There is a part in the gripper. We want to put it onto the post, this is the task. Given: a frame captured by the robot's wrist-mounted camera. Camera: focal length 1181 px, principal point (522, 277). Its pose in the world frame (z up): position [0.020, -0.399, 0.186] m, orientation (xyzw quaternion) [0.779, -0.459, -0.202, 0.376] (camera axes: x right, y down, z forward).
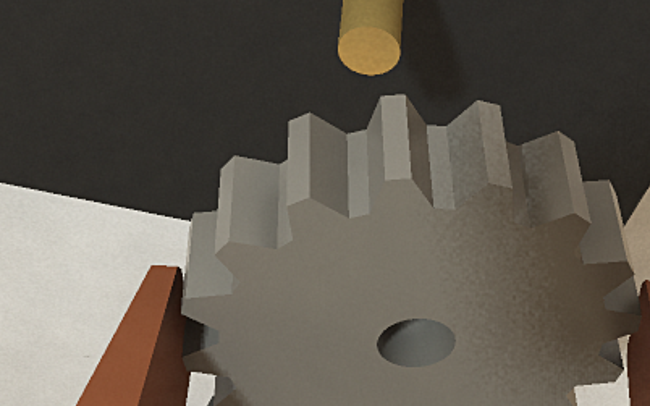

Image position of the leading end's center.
(410, 261)
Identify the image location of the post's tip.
(369, 51)
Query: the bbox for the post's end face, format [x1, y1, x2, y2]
[338, 26, 399, 74]
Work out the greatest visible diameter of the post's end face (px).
62 px
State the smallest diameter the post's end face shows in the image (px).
48 px
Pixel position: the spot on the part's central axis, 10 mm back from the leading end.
(415, 321)
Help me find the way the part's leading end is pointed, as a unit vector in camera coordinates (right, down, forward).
[-0.11, -0.75, 0.65]
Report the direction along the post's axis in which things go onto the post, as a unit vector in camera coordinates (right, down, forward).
[-0.03, -0.77, 0.64]
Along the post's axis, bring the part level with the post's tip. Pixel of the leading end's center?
(418, 78)
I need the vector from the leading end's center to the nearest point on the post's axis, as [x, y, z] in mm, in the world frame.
[1.3, 8.5, 0.0]
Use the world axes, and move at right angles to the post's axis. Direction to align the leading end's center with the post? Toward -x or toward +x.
+x
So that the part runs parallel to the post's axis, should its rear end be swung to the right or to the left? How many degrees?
left, 5°
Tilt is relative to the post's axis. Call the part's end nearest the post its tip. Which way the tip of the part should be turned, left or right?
It should be turned to the right.
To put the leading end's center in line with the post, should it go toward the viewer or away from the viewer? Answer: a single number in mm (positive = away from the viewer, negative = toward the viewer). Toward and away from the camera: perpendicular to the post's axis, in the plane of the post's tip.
-4.4
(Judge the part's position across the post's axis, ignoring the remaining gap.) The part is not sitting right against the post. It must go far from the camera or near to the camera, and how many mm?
Near to the camera, by 4.4 mm.
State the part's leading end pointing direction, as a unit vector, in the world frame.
[-0.06, 0.06, -1.00]
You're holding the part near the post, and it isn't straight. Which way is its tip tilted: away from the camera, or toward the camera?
away
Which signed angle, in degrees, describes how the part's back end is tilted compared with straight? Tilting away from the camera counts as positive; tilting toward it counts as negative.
-2°
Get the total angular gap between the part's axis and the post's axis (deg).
5°
